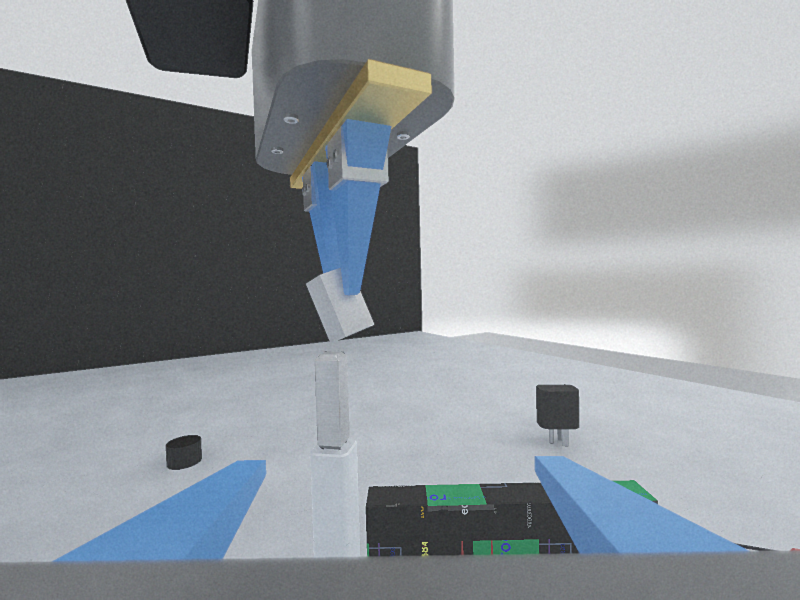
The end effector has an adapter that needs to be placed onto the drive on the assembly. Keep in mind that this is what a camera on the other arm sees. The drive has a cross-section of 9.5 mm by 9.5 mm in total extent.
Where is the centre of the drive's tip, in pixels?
(331, 352)
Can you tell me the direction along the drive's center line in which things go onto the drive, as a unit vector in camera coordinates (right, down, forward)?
[0.03, 1.00, 0.03]
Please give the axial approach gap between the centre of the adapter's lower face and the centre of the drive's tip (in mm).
5
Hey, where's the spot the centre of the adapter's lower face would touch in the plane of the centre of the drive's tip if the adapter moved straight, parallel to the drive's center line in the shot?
(353, 346)
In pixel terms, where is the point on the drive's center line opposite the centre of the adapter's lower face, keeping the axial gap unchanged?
(330, 338)
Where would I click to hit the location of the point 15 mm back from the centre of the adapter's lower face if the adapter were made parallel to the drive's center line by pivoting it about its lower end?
(351, 296)
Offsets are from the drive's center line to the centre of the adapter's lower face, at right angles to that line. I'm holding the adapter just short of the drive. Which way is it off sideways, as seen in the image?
Right.
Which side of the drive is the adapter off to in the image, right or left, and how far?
Right, 9 mm
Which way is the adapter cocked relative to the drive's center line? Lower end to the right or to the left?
right
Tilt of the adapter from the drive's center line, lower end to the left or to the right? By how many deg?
21° right
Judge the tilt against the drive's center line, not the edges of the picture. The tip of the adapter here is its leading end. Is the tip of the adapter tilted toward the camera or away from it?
toward
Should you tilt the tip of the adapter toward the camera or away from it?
away
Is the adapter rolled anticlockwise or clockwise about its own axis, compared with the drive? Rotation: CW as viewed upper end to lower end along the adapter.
anticlockwise
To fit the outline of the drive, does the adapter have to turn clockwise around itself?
yes
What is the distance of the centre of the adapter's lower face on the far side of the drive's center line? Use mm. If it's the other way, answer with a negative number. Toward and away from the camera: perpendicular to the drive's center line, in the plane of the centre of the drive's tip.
10
